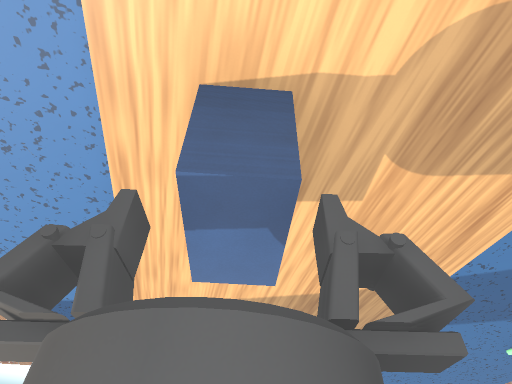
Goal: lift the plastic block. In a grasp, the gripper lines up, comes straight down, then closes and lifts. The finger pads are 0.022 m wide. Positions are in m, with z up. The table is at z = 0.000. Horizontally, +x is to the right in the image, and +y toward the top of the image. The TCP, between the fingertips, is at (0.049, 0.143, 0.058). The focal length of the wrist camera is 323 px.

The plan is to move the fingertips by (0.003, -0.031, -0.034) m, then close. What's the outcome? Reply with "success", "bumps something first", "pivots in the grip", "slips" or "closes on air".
success

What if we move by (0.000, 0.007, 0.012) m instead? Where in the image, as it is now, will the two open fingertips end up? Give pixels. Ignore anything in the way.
(129, 224) and (323, 229)

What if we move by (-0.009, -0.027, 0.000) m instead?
(138, 248) and (287, 252)

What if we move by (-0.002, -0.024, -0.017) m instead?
(162, 214) and (302, 218)

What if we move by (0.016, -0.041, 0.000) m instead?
(199, 266) and (338, 270)

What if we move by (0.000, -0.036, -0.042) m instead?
(180, 192) and (299, 195)
